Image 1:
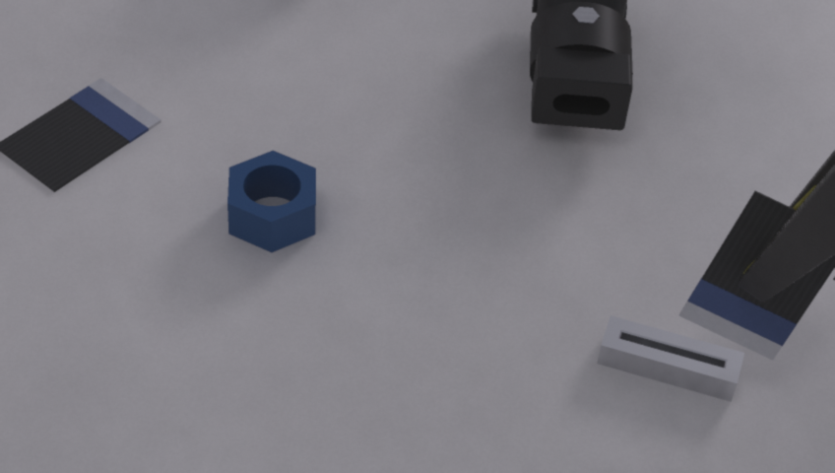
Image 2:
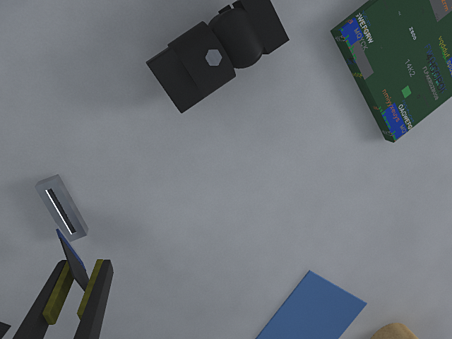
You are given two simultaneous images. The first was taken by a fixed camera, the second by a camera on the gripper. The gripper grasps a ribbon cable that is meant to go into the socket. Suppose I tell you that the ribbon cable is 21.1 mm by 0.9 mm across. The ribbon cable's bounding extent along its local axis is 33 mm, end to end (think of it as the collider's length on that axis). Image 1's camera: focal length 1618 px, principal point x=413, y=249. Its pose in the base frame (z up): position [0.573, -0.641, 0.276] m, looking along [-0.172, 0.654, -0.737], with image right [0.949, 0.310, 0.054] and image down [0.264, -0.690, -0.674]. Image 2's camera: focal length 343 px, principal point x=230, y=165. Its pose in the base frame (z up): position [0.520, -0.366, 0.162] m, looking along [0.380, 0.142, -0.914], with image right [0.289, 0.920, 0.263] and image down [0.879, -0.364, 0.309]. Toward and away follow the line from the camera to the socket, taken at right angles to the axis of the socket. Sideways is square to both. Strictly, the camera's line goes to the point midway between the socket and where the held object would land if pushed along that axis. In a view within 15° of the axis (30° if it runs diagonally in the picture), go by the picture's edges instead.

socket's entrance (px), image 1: x=672, y=348
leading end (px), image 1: x=726, y=337
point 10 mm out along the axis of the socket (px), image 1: x=681, y=318
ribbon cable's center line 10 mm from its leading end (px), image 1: x=749, y=300
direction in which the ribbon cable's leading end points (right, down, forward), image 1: [-0.35, 0.75, 0.56]
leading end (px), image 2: x=67, y=241
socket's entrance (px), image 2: x=61, y=212
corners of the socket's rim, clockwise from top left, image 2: x=46, y=190, x=51, y=188, x=76, y=232, x=71, y=233
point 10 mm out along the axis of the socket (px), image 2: x=57, y=223
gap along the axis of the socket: 8.6 mm
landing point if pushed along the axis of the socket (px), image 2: x=71, y=230
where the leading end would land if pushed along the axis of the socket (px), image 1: x=717, y=363
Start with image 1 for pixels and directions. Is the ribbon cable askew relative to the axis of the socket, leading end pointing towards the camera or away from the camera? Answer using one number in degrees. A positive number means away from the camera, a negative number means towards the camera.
-16
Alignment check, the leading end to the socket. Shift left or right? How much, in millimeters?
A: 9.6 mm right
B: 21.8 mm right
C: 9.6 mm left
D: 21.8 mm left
C
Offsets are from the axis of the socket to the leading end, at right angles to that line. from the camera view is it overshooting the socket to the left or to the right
to the right
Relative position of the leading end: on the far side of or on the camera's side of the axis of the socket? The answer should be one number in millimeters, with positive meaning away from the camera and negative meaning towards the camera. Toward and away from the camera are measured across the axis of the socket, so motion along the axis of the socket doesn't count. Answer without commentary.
-0.3
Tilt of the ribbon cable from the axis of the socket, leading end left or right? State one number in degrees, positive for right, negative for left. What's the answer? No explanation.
-13
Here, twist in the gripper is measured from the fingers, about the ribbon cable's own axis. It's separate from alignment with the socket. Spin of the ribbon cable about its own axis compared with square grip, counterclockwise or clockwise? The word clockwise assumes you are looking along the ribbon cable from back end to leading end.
counterclockwise
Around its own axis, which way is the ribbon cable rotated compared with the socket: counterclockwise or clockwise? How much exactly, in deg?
counterclockwise, 1°
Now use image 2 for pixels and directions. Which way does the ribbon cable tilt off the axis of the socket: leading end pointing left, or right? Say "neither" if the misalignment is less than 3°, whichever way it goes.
left
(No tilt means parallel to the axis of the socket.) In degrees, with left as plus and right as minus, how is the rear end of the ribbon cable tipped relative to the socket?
-21°
